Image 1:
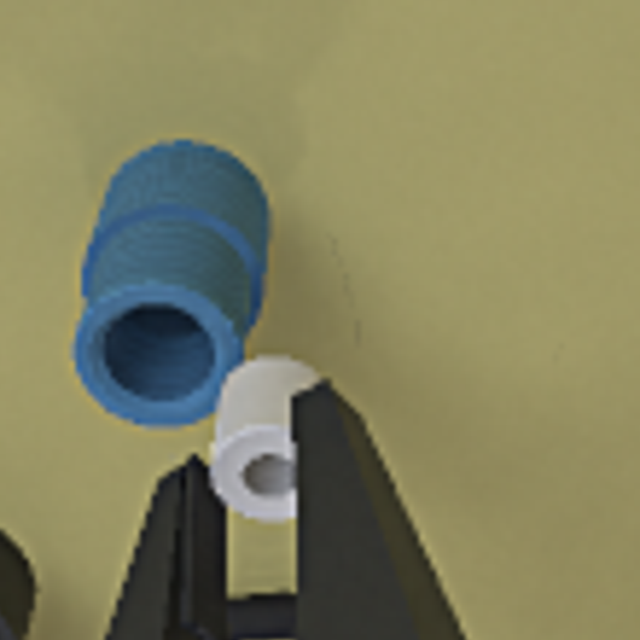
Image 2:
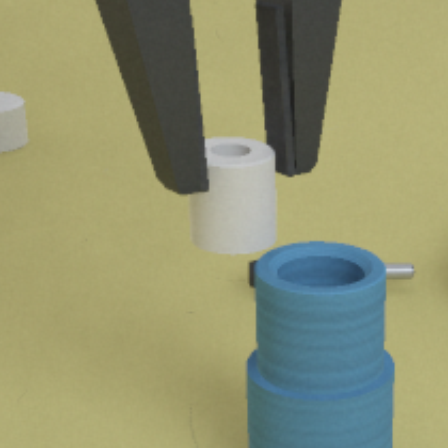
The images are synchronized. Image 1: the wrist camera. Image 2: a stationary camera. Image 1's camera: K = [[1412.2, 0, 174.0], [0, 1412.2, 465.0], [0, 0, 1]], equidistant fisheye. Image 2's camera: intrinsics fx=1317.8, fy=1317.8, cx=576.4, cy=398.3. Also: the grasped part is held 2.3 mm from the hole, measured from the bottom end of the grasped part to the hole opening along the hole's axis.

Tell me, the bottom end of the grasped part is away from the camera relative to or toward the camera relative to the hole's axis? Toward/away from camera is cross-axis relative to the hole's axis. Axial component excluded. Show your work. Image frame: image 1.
Image 1: leading end at (275, 403), hole at (157, 359)
Image 2: leading end at (233, 237), hole at (321, 265)
Let g be the gap along the axis, d the offset away from image 1's camera, and s the offset to the right in image 1
s ≈ 16.5 mm
In image 1 it looks 2.7 mm out along the axis: 0.54 g + 0.84 d - 0.07 s = 2.7
In image 2 it looks 4.7 mm out along the axis: 0.92 g + 0.39 d + 0.09 s = 4.7
Solving: g = 2.1 mm, d = 3.2 mm
So: away
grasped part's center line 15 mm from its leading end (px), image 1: (270, 470)
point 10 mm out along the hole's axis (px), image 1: (149, 400)
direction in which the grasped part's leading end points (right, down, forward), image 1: [0.10, -0.59, 0.80]
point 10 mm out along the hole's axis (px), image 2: (321, 213)
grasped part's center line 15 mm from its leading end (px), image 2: (230, 157)
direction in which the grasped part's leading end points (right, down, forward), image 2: [-0.09, 0.87, 0.48]
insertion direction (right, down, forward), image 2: [-0.09, 0.87, 0.48]
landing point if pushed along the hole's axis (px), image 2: (234, 249)
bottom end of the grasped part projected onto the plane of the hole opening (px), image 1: (275, 394)

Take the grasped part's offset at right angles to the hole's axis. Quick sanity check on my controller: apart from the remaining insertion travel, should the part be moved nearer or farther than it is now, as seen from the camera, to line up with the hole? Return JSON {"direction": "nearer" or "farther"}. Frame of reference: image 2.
{"direction": "nearer"}

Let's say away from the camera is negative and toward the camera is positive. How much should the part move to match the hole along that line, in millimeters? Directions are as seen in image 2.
+7.1 mm
